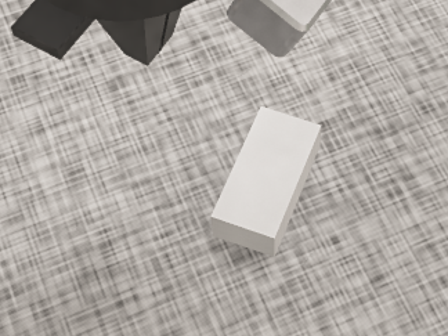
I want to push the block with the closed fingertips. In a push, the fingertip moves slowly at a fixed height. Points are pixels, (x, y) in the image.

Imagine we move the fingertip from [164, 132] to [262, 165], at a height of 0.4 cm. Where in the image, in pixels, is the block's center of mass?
[267, 180]

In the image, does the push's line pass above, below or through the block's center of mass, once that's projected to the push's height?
Above it

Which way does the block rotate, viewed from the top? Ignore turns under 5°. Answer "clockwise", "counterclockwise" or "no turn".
clockwise
